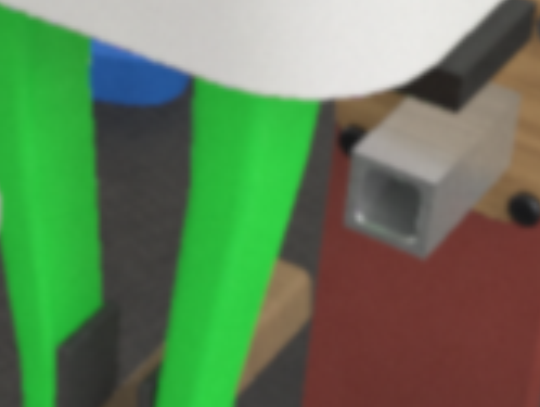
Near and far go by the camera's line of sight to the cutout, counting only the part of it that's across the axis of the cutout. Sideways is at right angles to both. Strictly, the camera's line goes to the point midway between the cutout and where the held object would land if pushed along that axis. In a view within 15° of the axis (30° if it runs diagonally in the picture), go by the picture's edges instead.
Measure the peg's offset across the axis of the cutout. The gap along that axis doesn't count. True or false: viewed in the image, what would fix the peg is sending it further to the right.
True

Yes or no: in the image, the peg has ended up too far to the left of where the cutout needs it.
Yes

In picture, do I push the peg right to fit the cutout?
Yes

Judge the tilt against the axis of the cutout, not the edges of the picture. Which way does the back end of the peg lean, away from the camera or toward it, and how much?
Away from the camera, 8 degrees.

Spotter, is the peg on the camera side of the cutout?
No

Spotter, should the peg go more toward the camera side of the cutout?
Yes

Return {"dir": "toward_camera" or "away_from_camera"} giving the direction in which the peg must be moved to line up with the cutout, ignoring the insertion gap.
{"dir": "toward_camera"}
